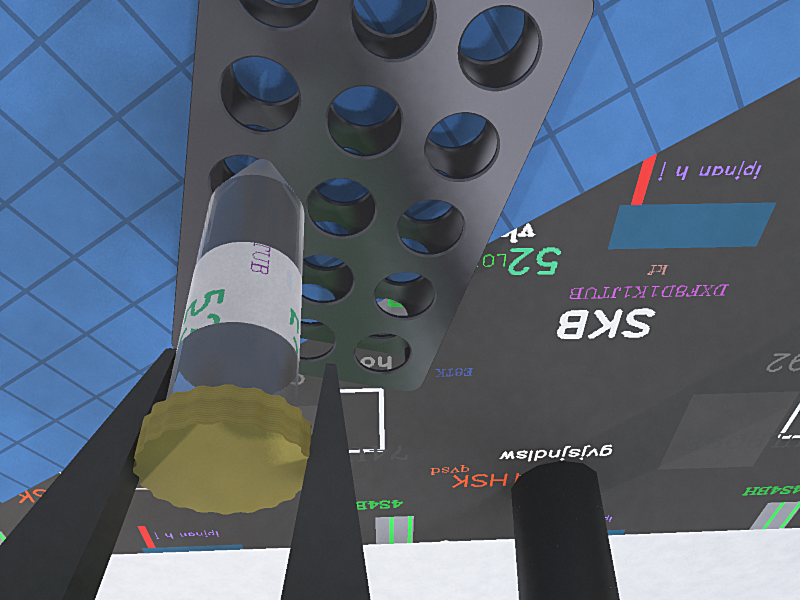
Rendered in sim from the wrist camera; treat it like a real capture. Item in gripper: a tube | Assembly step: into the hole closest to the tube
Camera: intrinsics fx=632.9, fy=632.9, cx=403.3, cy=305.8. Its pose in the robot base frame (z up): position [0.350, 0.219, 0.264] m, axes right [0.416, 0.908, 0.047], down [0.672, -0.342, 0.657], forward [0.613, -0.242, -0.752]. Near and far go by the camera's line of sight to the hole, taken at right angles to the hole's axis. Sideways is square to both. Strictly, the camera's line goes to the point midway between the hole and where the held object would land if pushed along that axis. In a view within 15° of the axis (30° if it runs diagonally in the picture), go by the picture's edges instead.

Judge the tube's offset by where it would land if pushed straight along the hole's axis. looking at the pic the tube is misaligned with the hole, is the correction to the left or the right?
to the left
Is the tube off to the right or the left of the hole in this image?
The right
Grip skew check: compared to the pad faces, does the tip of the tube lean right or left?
Left
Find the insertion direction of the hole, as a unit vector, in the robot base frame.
[0.00, 0.00, -1.00]
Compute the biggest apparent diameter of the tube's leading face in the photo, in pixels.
22 px
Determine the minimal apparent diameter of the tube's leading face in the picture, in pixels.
18 px
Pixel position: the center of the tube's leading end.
(263, 168)
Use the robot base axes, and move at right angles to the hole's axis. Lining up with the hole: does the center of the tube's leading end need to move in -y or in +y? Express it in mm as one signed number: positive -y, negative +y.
3.3
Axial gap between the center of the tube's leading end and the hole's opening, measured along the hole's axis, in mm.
42.9 mm
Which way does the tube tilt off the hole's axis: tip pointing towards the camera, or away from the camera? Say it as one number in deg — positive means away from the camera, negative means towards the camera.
-3
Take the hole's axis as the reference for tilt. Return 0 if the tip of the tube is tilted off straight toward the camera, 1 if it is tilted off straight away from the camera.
0
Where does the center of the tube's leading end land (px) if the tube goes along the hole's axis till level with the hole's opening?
(277, 108)
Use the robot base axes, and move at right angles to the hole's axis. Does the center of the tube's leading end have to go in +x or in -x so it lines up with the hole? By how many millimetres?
-x, 6.3 mm
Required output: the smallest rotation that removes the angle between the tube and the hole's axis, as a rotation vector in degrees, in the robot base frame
[1, -4, 0]
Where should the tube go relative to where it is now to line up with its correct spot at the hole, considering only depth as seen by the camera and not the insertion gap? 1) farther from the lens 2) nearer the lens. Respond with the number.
2
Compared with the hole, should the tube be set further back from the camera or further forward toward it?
Further forward
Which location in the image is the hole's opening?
(259, 97)
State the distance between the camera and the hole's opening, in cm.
23.9 cm
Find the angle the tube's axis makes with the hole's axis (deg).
4°
